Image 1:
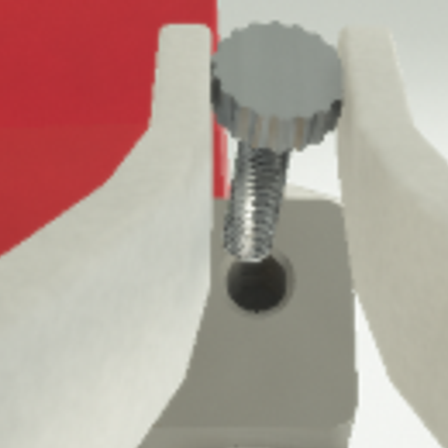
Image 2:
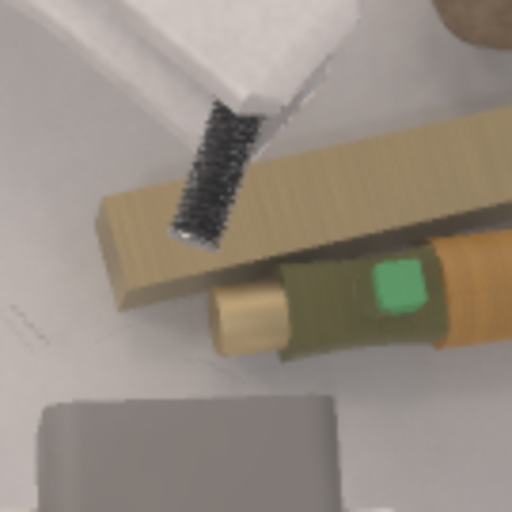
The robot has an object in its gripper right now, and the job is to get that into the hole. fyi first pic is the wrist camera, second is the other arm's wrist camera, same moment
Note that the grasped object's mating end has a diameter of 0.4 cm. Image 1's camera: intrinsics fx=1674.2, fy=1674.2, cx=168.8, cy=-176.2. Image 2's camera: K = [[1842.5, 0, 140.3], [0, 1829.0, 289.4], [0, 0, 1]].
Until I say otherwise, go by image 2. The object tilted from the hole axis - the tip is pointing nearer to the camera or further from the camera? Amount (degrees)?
5° further
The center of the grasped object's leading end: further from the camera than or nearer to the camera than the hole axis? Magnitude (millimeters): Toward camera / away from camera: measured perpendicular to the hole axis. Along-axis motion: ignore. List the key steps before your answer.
Image 2: tip at (192, 242), hole at (216, 414)
Image 1: tip at (246, 242), hole at (256, 279)
Let g be the gap along the axis, d the offset away from image 2's camera, and s the offset to the right in image 2
s ≈ -1.0 mm
In image 2 it looks 11.9 mm out along the axis: 0.99 g - 0.14 d = 11.9
In image 1 it looks -0.8 mm across the axis (right is positive): -0.99 d + 0.11 s = -0.8
Solving: g = 12.1 mm, d = 0.7 mm
=> 0.7 mm further
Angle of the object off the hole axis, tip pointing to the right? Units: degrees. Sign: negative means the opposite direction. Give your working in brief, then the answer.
Tip at (192, 242)
10 mm back along its center line: (240, 108)
If it were straight, that would be at (185, 104)
The difference has a component of 54.4 px to the right
At about 14.41 px/mm, that's 54.4 / 14.41 = 3.8 mm
Its back end leans asin(3.8 / 10) = 22° that way, so its tip points to the left
=> -22
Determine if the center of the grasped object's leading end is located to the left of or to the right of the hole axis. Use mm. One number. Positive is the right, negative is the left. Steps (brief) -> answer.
Tip at (192, 242), hole at (216, 414)
Gap along the axis ≈ 12.1 mm
Pushed straight in, it lands at (201, 417)
Its miss has a component of 14.4 px to the left
Scale that way ≈ 14.92 px/mm
Offset = 14.4 / 14.92 = 1.0 mm
=> -1.0
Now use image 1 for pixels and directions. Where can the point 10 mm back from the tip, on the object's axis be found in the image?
(263, 153)
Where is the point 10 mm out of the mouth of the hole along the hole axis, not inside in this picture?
(257, 240)
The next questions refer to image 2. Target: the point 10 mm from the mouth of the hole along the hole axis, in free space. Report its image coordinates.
(208, 270)
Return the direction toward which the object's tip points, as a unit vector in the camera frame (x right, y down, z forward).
[-0.33, 0.94, -0.10]
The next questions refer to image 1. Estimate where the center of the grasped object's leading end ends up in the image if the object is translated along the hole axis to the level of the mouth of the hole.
(247, 290)
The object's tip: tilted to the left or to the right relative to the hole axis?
Left
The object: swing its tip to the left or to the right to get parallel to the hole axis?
Right
